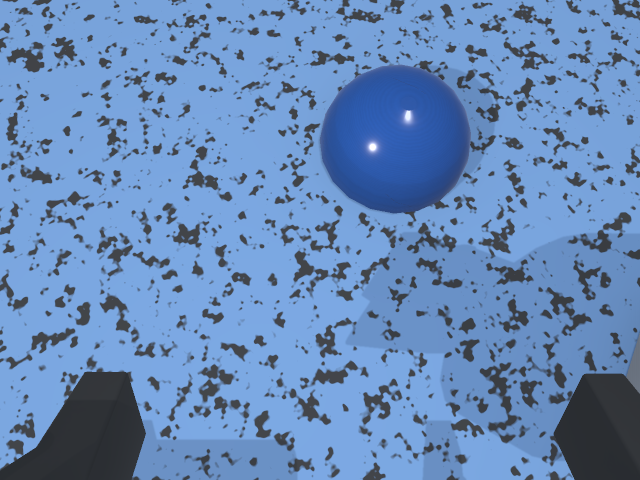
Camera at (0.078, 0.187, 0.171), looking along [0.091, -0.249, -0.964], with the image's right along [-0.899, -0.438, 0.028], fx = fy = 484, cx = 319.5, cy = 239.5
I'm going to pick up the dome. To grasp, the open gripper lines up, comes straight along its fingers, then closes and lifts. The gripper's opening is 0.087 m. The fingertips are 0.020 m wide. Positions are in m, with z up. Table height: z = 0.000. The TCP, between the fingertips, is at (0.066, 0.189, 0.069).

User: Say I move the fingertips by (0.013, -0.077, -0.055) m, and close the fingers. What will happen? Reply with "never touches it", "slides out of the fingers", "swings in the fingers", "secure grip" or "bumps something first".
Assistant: slides out of the fingers

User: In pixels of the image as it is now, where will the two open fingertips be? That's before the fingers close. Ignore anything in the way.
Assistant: (273, 170) and (519, 173)
